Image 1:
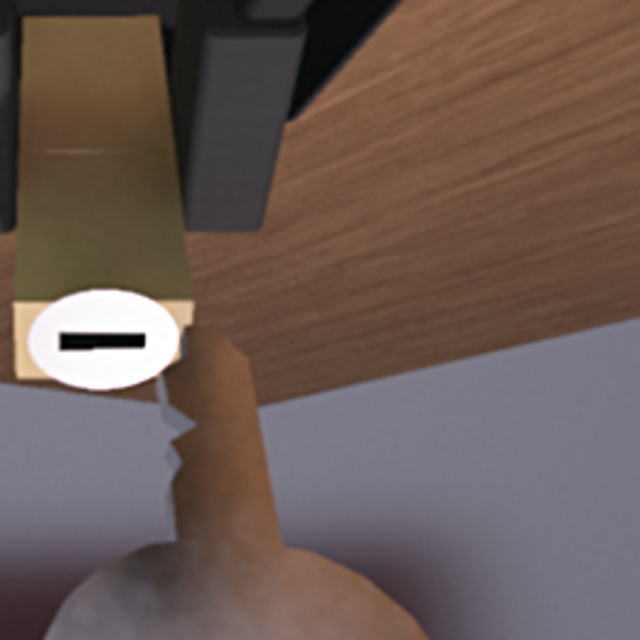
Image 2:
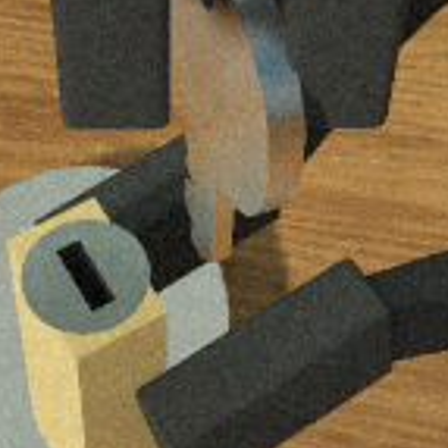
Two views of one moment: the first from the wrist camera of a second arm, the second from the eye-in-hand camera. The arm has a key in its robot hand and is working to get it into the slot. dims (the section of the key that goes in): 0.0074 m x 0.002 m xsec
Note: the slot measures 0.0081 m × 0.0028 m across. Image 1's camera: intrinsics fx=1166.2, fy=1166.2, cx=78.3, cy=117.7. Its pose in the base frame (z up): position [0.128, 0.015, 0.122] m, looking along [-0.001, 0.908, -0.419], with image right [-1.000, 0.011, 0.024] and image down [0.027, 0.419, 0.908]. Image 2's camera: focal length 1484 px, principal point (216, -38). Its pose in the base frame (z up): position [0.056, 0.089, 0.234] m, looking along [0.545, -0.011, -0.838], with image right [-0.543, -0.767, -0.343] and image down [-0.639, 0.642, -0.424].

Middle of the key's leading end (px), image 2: (205, 244)
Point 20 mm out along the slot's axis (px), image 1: (111, 543)

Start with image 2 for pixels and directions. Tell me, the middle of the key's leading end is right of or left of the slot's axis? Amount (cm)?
Right, 1.21 cm
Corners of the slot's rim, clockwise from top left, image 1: (57, 331), (148, 330), (146, 350), (57, 351)
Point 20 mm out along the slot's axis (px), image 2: (77, 167)
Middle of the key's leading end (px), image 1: (195, 333)
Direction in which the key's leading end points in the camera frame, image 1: [-0.03, -0.63, 0.77]

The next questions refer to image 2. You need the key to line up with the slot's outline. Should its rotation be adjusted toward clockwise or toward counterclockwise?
It should be adjusted toward counterclockwise.

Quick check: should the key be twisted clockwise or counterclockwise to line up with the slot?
counterclockwise
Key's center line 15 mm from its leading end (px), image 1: (218, 499)
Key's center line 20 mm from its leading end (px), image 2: (211, 130)
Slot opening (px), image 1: (102, 340)
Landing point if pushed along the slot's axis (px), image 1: (186, 263)
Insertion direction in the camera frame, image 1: [-0.02, -0.63, 0.77]
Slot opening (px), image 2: (85, 275)

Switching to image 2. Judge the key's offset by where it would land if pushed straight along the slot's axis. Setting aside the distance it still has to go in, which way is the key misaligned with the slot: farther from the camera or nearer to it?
Nearer

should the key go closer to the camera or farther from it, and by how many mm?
farther from the camera, 1.3 mm
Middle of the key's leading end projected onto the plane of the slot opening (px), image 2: (203, 283)

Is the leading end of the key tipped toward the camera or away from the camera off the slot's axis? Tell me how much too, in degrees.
Away, 0.8°

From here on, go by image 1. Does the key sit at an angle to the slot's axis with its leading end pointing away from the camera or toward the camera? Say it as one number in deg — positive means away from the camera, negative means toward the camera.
0.0
